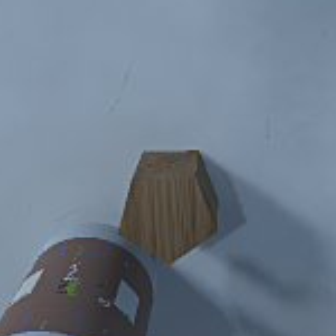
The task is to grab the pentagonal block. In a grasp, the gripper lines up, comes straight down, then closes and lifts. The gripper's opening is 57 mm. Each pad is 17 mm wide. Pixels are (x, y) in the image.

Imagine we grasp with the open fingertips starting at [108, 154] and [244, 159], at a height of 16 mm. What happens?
It's held firmly, and lifts cleanly.
